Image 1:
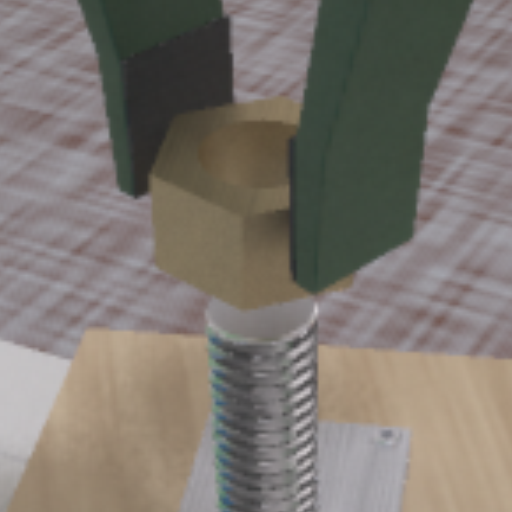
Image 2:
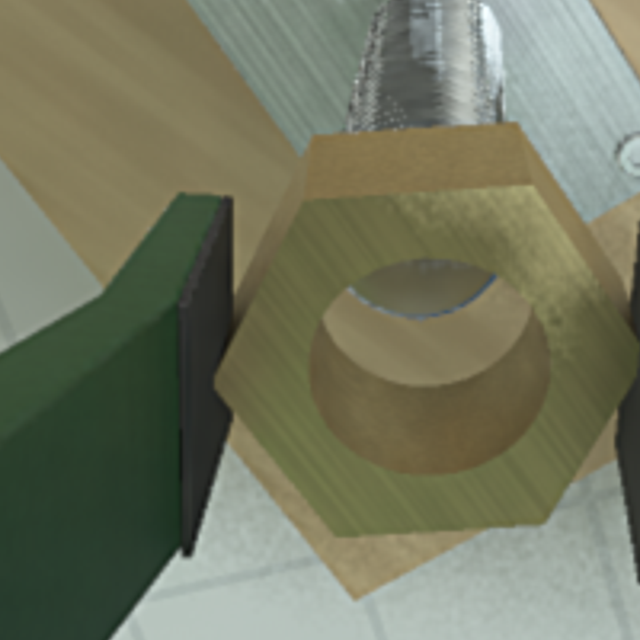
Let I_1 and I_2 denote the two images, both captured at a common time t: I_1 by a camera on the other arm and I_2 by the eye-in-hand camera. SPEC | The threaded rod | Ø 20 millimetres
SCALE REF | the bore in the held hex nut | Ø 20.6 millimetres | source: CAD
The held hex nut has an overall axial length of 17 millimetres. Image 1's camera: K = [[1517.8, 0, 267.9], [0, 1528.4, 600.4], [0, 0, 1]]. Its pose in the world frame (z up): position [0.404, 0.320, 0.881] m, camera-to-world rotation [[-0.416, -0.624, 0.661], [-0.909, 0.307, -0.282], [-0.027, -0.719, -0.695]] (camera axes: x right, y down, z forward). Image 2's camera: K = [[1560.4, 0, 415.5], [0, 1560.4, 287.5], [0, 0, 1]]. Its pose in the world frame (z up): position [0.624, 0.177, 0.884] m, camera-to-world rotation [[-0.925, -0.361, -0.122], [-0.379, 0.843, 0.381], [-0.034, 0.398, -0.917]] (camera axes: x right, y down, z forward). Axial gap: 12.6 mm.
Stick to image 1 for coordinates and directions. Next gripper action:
Swing the held hex nut's rear end 2° away from the viewer, pivoting on its leading end. Shift the held hex nut 0.6 mm to the left and 1.4 mm away from the viewer. Then slide it straight on.
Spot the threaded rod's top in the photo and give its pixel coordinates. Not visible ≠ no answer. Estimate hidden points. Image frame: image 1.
(261, 308)
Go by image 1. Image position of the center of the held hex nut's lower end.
(262, 247)
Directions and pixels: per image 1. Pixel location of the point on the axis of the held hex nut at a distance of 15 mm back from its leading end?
(262, 164)
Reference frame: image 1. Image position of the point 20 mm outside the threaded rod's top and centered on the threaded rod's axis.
(257, 202)
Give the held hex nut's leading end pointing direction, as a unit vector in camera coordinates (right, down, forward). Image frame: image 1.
[-0.01, 0.69, 0.72]
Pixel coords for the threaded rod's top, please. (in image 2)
(415, 234)
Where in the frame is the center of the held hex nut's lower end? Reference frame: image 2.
(425, 289)
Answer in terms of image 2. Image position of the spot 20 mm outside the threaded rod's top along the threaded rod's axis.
(408, 316)
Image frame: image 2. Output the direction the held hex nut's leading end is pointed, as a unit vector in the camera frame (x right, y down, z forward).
[-0.01, -0.40, 0.92]
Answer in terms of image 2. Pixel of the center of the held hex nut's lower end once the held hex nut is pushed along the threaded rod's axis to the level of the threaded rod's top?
(429, 240)
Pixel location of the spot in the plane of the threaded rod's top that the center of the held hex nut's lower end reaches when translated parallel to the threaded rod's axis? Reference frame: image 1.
(264, 312)
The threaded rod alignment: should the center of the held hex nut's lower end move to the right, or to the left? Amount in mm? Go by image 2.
Left, 1.4 mm
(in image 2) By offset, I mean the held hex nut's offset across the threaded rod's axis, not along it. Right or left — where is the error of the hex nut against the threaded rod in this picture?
Right
